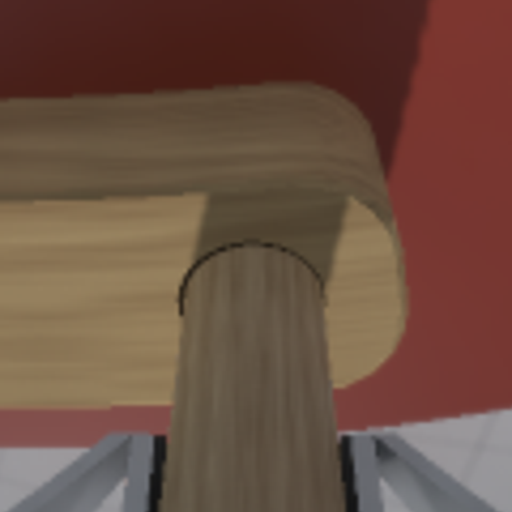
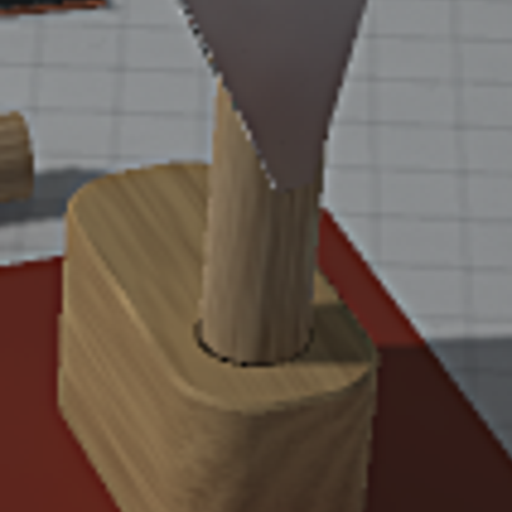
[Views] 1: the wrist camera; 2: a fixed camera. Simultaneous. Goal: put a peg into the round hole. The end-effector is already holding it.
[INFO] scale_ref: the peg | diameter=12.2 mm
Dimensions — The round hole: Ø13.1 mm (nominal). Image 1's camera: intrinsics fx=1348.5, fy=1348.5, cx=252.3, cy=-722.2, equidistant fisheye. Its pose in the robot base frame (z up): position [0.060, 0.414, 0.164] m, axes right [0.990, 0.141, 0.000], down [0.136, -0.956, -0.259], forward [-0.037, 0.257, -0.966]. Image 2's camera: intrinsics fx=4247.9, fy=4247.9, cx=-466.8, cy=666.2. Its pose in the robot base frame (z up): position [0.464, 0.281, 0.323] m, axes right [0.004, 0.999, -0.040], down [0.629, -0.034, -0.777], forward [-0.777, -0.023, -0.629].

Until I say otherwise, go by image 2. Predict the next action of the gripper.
It's lined up and straight, so slide it straight in.
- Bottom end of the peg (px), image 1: (253, 302)
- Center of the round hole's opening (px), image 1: (251, 301)
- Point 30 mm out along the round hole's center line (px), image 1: (251, 484)
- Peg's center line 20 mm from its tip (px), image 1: (253, 414)
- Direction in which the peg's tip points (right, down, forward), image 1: [0.00, 0.26, 0.97]
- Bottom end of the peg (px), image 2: (254, 333)
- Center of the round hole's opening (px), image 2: (253, 333)
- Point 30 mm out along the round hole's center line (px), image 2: (271, 104)
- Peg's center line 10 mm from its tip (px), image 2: (260, 258)
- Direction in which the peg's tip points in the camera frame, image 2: [0.04, 0.78, 0.63]
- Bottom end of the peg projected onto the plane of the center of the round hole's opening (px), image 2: (254, 334)
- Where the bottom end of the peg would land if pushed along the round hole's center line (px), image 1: (253, 301)
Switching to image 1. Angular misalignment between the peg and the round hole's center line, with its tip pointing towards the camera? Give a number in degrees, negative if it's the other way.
0
